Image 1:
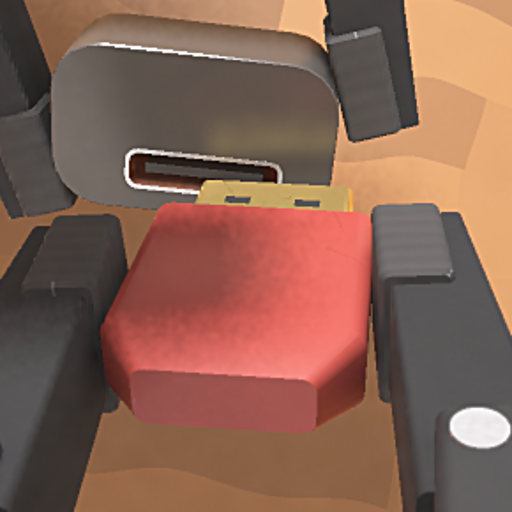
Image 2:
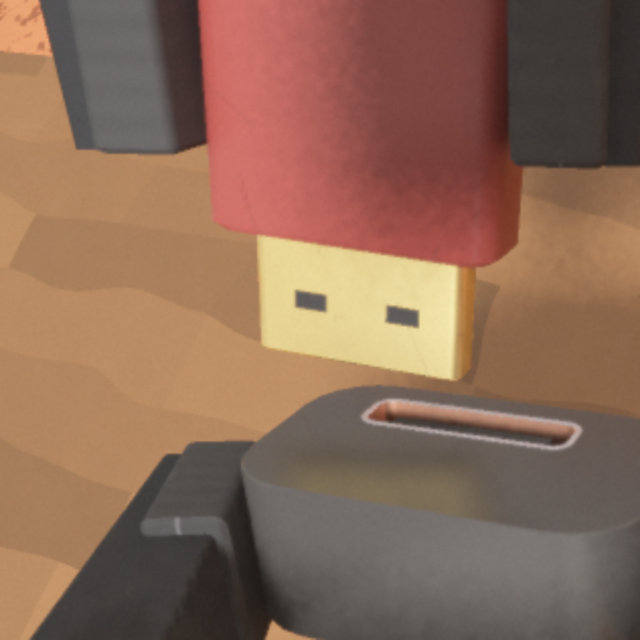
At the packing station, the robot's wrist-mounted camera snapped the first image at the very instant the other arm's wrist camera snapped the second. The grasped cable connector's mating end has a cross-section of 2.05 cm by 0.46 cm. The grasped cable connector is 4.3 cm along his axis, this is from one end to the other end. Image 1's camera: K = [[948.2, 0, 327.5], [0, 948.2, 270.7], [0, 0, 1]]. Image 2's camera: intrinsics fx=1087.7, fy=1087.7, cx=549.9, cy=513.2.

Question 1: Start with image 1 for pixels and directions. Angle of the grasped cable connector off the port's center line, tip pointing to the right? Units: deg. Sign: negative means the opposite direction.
5

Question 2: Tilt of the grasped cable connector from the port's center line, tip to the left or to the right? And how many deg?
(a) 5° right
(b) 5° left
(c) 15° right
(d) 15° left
a

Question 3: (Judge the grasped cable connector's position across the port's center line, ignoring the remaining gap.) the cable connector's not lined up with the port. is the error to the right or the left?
to the right

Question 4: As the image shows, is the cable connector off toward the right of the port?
Yes

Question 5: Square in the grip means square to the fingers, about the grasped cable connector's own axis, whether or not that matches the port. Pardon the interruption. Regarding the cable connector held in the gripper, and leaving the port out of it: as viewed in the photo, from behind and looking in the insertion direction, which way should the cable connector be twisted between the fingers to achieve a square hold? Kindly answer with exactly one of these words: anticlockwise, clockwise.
anticlockwise

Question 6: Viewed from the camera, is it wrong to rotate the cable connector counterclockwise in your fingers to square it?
No

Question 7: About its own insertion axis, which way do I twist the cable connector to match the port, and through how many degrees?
Clockwise, through 6 degrees.

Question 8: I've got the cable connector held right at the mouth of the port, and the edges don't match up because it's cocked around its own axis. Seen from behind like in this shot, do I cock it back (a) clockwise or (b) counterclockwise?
a

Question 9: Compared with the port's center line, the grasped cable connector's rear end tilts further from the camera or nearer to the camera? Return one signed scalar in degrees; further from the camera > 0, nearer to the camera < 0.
3

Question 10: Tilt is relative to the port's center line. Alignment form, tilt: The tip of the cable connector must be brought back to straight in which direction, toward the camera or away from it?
The tip must be brought back 3° away from the camera.

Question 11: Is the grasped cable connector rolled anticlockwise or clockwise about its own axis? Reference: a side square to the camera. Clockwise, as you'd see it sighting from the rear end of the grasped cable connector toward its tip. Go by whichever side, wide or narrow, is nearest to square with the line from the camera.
Anticlockwise
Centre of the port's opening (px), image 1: (203, 175)
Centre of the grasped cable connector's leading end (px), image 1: (277, 197)
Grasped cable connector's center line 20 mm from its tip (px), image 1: (257, 275)
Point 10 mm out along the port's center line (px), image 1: (196, 205)
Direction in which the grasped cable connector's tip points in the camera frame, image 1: [0.08, -0.52, 0.85]
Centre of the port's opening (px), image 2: (470, 423)
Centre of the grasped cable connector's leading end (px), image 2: (365, 357)
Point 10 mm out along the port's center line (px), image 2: (464, 324)
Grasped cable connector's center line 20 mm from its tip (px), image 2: (366, 143)
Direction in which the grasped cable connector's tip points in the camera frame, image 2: [-0.09, 0.87, 0.48]
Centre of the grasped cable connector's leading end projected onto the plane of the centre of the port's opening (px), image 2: (371, 410)
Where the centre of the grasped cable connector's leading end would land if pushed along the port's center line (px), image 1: (278, 180)
